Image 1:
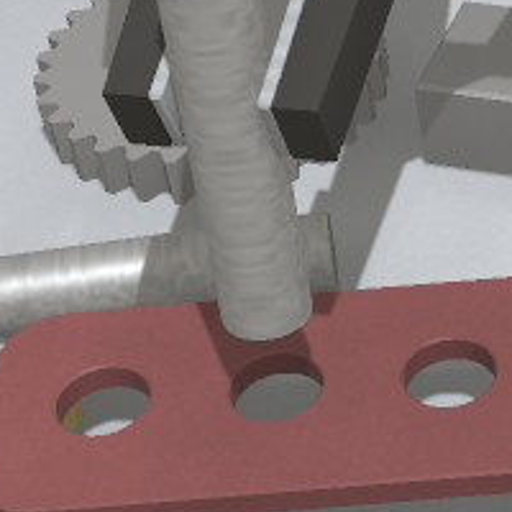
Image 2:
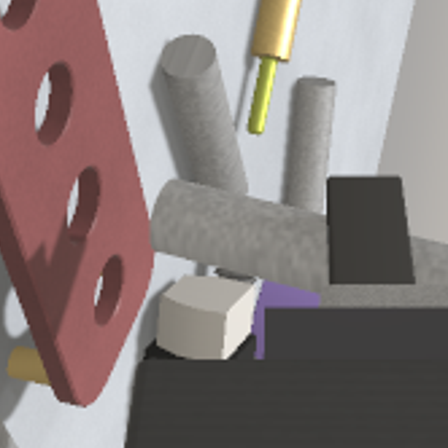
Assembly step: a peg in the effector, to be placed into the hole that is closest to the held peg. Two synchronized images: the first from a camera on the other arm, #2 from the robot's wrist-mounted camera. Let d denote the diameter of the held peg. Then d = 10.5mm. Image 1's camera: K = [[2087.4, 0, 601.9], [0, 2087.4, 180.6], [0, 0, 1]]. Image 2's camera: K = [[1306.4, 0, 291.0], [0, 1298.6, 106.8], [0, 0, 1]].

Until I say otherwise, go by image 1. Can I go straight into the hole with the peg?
Not yet. Swing the peg's rear end 4° toward the camera, pivoting on its tip. Move the peg 0.9 mm left. Then push it straight in.
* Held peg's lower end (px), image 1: [267, 310]
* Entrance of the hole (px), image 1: [275, 385]
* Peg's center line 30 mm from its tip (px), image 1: [226, 94]
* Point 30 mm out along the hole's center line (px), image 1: [232, 195]
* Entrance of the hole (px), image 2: [85, 205]
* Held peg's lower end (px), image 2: [166, 215]
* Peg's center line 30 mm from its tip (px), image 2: [370, 266]
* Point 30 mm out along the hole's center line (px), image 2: [286, 243]
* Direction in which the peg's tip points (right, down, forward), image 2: [-0.93, -0.20, 0.31]
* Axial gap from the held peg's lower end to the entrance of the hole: 12.4 mm
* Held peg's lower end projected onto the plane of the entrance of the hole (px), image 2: [84, 199]
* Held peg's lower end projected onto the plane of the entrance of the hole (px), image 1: [283, 385]
